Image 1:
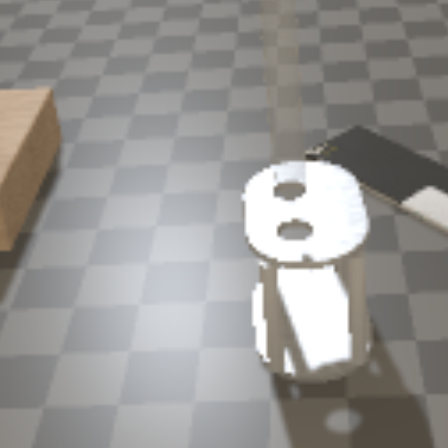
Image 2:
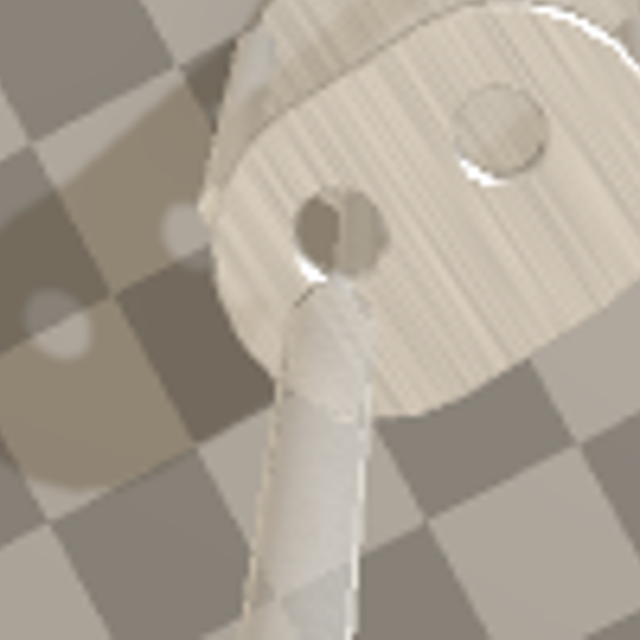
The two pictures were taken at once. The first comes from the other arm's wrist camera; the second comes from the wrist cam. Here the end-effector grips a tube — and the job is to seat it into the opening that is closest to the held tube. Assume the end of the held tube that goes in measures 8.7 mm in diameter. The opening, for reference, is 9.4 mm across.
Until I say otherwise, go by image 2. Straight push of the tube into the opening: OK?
Yes. It's lined up and straight, so slide it straight in.
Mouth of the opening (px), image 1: (294, 230)
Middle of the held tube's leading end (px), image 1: (292, 202)
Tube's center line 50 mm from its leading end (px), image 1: (279, 32)
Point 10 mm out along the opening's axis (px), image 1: (292, 199)
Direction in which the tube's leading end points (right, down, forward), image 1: [0.08, 0.88, 0.46]
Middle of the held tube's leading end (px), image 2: (335, 283)
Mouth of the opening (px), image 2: (339, 236)
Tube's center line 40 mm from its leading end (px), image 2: (304, 565)
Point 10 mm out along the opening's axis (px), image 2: (333, 291)
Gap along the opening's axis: 8.9 mm
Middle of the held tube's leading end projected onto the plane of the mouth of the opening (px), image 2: (340, 235)
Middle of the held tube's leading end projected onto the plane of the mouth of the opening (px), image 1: (294, 229)
